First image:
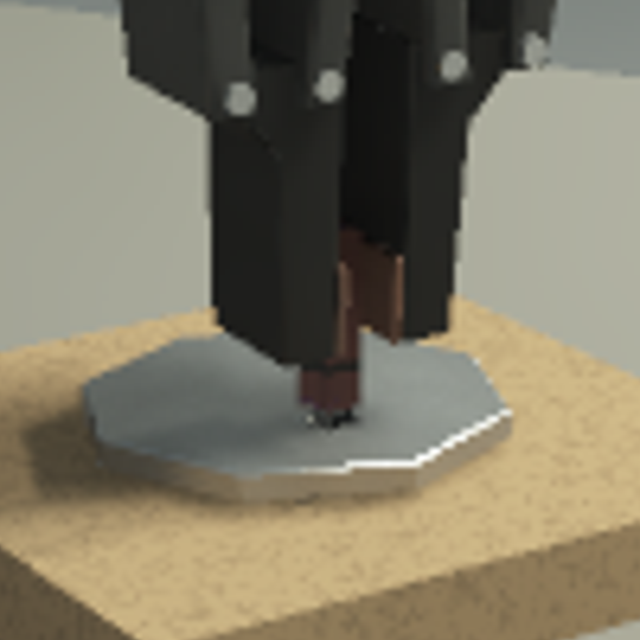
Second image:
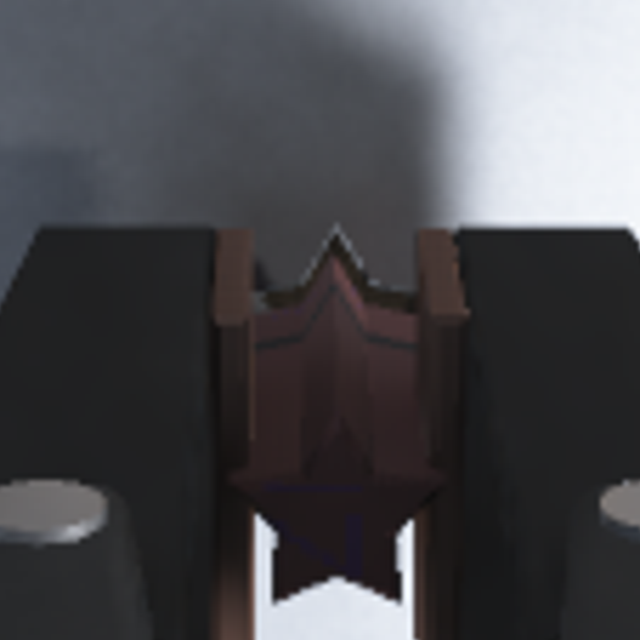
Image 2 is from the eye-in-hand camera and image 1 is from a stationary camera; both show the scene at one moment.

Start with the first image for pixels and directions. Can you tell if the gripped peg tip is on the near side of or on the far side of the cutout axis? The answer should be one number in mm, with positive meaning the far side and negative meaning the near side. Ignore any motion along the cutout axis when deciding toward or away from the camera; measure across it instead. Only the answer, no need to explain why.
-0.1
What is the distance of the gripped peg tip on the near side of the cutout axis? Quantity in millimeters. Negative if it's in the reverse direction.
0.1
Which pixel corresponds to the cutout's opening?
(330, 418)
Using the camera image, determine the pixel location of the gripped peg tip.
(329, 404)
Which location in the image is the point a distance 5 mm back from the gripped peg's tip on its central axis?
(329, 374)
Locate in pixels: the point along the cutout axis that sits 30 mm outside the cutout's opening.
(328, 235)
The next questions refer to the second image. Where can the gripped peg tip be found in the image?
(332, 342)
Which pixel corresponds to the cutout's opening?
(336, 330)
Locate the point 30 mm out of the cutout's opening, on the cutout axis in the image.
(340, 505)
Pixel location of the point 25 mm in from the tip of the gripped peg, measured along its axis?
(336, 489)
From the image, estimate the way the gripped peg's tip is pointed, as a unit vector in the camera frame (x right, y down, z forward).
[0.01, -0.22, 0.97]
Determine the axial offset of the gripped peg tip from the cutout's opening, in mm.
2.5 mm
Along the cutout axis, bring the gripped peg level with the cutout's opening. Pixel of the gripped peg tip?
(332, 330)
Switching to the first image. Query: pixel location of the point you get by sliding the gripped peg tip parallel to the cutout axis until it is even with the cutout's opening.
(329, 419)
